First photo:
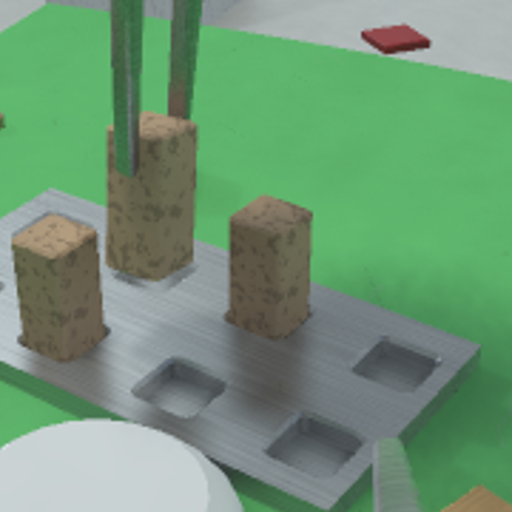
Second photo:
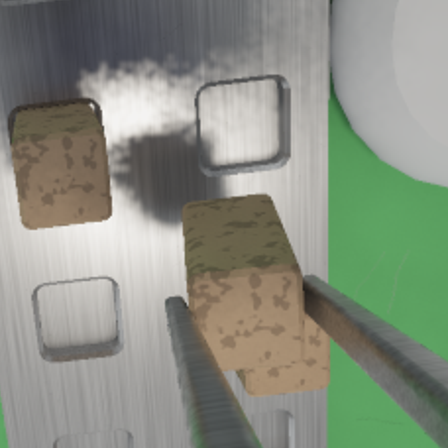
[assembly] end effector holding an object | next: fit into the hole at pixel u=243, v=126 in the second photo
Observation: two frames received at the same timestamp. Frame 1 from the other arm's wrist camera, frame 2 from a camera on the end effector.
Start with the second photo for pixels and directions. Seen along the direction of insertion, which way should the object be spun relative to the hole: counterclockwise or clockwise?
It should be spun clockwise.
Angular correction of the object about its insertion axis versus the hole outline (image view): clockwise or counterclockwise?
clockwise
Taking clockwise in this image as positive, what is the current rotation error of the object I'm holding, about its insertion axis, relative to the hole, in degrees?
-3°
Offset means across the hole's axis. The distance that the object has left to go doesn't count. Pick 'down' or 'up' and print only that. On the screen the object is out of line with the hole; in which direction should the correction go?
up
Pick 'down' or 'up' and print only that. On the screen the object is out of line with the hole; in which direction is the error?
down
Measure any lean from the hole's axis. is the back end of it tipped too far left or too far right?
left
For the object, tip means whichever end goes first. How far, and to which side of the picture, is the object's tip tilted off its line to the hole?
8° to the right
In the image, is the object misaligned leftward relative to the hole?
Yes
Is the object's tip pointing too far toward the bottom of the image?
No
